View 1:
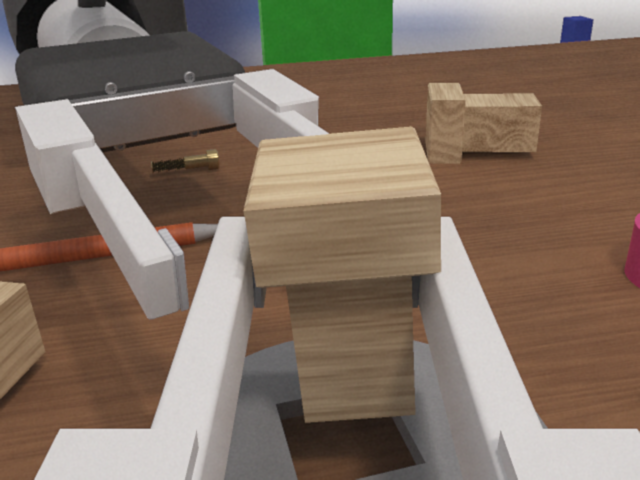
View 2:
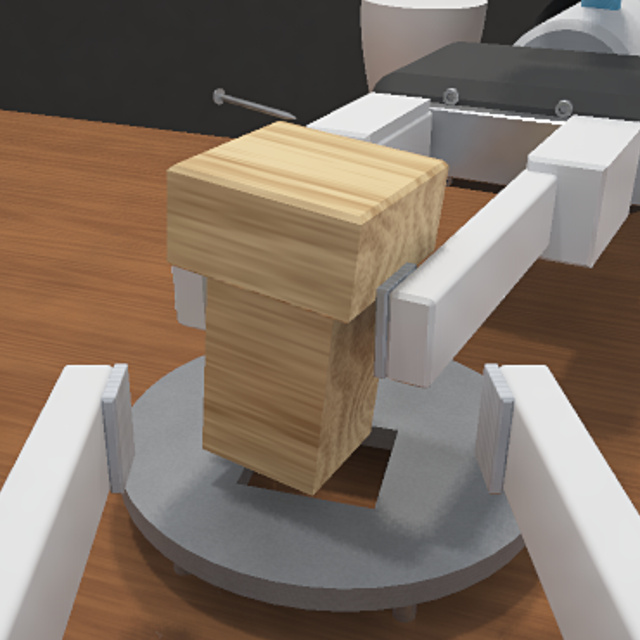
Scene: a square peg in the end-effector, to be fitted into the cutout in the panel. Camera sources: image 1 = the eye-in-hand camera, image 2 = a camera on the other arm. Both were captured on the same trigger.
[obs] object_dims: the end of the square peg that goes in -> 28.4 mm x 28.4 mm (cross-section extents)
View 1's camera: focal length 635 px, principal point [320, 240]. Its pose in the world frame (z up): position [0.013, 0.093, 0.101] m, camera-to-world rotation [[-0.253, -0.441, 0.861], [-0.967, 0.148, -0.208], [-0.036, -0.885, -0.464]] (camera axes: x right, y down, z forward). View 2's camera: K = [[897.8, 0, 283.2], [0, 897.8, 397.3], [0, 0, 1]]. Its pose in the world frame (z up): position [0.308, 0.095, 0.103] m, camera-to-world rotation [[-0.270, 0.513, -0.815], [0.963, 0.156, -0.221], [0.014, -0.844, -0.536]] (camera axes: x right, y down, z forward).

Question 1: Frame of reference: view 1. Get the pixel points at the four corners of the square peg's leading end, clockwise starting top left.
[307, 352], [402, 345], [415, 414], [305, 422]

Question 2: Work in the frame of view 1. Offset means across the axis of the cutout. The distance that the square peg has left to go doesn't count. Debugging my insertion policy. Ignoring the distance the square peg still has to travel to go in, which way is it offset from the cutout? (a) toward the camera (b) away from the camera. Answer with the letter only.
b

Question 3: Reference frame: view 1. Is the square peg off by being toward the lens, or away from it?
Away from the lens, 10 mm.

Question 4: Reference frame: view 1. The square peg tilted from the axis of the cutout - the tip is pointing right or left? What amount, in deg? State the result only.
right, 3.2 degrees

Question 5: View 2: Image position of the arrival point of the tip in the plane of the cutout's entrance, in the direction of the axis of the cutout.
[287, 471]

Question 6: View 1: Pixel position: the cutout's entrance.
[346, 431]

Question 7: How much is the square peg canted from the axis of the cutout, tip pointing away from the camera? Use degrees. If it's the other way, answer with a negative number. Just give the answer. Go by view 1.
1.2

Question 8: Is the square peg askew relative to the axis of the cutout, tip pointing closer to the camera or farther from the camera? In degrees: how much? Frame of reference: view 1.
farther, 1.2 degrees

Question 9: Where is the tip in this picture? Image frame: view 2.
[288, 440]

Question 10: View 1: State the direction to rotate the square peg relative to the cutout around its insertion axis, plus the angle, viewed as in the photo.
counterclockwise, 14.6°

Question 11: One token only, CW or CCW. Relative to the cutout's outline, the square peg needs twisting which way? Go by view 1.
CCW

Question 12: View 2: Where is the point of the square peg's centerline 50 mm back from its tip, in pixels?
[307, 237]

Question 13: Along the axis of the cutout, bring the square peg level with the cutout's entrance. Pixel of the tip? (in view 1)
[357, 406]

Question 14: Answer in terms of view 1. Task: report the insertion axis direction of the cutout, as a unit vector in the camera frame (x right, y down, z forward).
[0.04, 0.89, 0.46]

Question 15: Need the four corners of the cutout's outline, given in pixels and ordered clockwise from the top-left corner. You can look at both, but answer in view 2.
[275, 409], [398, 430], [374, 509], [236, 483]

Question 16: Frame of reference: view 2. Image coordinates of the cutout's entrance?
[320, 455]

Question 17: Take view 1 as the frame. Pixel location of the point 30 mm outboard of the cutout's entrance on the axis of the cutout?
[343, 341]

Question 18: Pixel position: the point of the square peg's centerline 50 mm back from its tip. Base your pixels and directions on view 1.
[343, 221]

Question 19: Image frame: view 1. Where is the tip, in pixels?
[357, 381]

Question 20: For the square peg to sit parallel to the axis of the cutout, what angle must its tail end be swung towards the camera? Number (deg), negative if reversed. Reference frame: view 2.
-0.6
